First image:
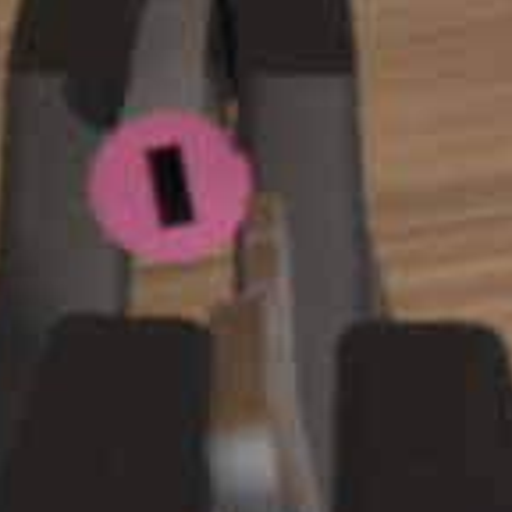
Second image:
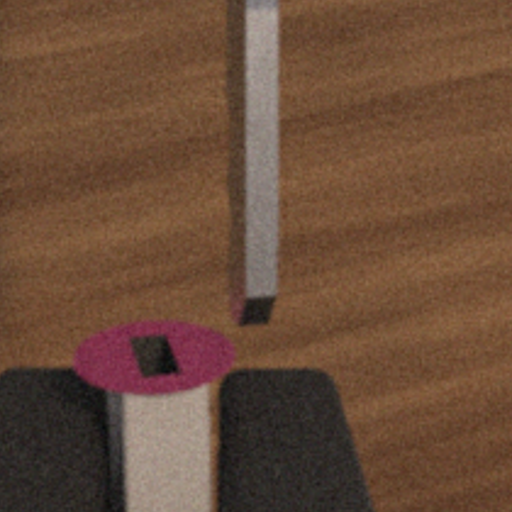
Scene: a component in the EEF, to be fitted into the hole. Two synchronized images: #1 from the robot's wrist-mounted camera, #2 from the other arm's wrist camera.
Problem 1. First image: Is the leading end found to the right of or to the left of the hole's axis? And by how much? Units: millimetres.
right, 7.3 mm
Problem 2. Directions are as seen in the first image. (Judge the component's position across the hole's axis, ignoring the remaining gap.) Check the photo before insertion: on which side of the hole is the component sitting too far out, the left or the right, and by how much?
The right, 7.3 mm
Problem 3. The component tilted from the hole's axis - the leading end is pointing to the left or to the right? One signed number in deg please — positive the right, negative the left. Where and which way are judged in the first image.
-1.1
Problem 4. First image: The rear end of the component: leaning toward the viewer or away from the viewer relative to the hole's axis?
toward
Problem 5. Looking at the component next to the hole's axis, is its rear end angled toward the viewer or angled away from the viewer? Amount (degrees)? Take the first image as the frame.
toward, 2.1°
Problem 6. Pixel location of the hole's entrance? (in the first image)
(170, 186)
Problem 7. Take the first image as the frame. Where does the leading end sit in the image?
(264, 203)
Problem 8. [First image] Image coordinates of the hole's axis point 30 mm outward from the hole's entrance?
(139, 433)
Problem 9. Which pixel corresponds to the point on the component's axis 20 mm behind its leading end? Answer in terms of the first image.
(267, 351)
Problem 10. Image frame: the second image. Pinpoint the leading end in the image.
(249, 320)
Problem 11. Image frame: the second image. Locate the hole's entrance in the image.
(154, 355)
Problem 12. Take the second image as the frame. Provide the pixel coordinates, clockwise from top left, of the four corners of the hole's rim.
(128, 338), (165, 334), (182, 374), (142, 378)
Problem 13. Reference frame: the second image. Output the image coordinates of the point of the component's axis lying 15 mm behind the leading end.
(249, 123)
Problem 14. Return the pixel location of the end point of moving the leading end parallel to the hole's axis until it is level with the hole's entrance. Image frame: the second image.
(250, 353)
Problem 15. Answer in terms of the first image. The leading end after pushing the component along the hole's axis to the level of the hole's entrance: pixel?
(264, 186)
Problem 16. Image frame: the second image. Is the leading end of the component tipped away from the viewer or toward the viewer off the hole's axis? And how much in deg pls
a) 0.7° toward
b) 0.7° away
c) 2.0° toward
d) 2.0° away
c
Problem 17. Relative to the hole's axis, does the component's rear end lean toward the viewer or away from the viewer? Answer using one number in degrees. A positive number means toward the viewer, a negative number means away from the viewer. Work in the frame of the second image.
-2.0
